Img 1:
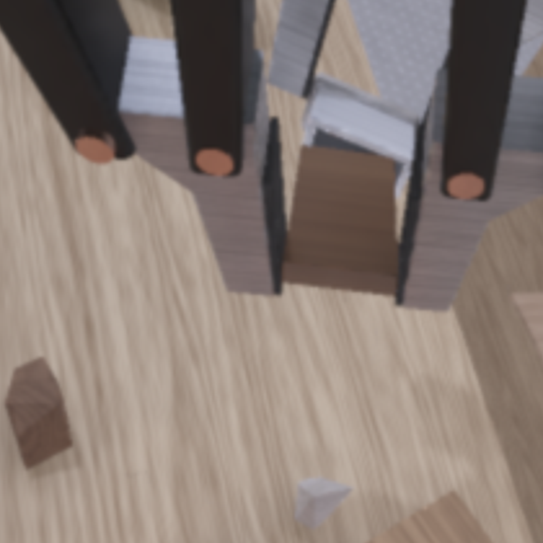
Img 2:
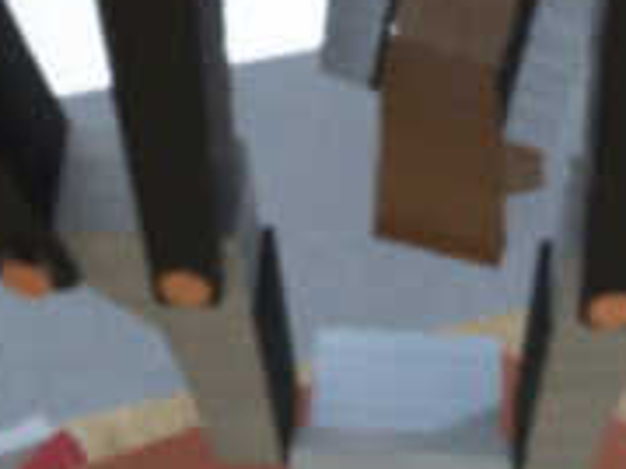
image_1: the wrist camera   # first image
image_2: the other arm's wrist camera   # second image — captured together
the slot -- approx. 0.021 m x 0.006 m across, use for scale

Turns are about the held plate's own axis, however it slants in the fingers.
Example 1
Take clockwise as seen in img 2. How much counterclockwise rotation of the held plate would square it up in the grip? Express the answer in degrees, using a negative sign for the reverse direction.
-3
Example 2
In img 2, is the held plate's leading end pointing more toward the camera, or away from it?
toward
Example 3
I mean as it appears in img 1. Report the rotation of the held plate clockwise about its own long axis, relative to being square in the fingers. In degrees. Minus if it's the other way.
3
